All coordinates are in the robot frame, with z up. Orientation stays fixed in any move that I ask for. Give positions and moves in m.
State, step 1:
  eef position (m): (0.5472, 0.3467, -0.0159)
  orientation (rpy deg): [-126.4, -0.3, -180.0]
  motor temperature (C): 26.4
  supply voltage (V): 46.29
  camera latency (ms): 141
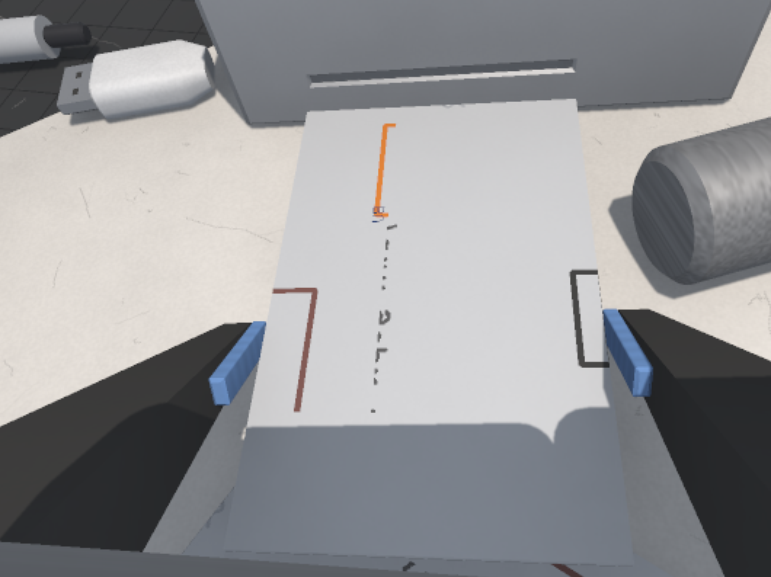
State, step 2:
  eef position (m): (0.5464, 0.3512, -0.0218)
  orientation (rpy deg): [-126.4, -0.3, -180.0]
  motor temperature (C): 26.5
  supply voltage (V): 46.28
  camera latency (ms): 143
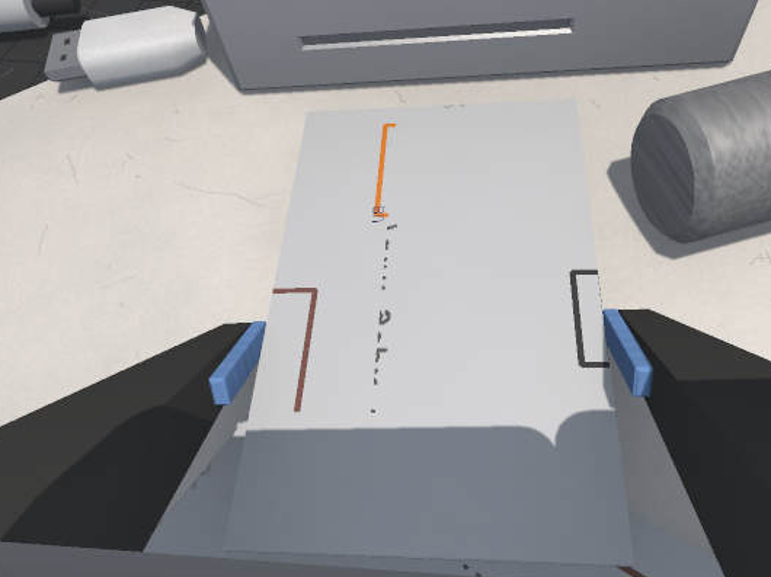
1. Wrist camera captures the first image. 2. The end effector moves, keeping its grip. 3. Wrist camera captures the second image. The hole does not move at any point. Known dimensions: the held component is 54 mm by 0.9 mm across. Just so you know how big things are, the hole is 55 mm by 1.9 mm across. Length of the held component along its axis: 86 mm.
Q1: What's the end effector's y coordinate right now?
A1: 0.3512 m
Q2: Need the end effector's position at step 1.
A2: (0.5472, 0.3467, -0.0159)
